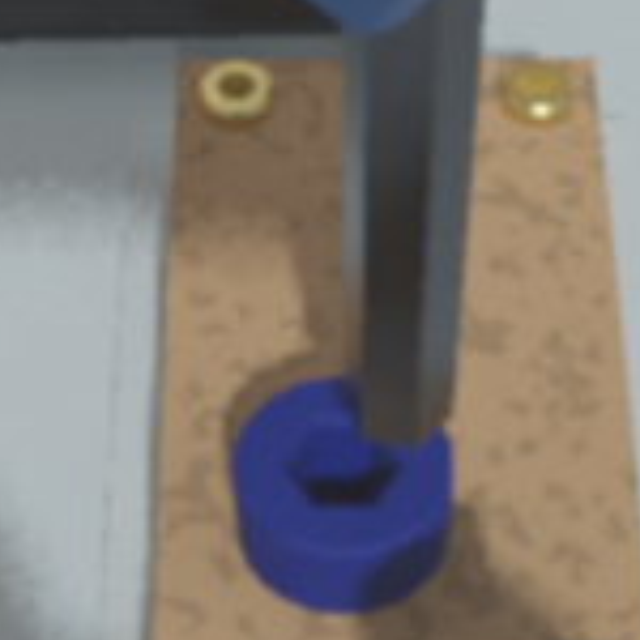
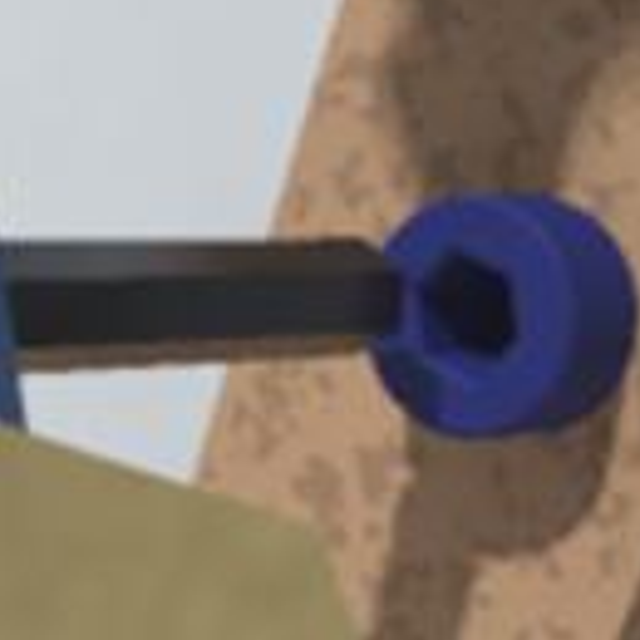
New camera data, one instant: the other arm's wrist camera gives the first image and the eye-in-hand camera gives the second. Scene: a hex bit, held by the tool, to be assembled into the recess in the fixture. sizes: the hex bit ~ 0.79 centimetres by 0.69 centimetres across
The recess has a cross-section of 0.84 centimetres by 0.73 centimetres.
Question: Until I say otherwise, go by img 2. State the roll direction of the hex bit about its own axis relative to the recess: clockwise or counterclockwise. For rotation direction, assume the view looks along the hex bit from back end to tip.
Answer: Clockwise
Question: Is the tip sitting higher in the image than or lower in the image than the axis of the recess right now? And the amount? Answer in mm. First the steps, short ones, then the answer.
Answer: Tip at [364, 296], recess at [461, 317]
Gap along the axis ≈ 5.8 mm
Pushed straight in, it lands at [416, 295]
Its miss has a component of 24.3 px up in the image
Scale that way ≈ 14.83 px/mm
Offset = 24.3 / 14.83 = 1.6 mm
Answer: Higher, 1.6 mm
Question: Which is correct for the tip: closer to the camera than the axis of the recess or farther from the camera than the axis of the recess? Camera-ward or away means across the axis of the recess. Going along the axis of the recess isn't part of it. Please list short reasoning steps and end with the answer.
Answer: Img 2: tip at [364, 296], recess at [461, 317]
Img 1: tip at [398, 410], recess at [343, 460]
Let g be the gap along the axis, d the offset away from img 2's camera, and s the offset downward in img 2
s ≈ -1.6 mm
In img 2 it looks 6.2 mm out along the axis: 0.56 g + 0.83 d + 0.01 s = 6.2
In img 1 it looks 3.9 mm across the axis (right is positive): 0.91 d - 0.41 s = 3.9
Solving: g = 5.8 mm, d = 3.6 mm
Answer: Farther
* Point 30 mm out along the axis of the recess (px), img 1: [342, 149]
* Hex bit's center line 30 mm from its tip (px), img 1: [411, 71]
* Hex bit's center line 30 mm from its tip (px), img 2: [53, 306]
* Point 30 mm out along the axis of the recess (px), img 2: [166, 330]
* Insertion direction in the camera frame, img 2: [0.77, -0.05, 0.64]
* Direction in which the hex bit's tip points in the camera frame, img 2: [0.77, -0.04, 0.64]
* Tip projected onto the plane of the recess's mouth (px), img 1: [396, 460]
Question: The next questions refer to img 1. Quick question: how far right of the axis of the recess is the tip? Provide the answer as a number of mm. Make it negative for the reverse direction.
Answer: 3.9
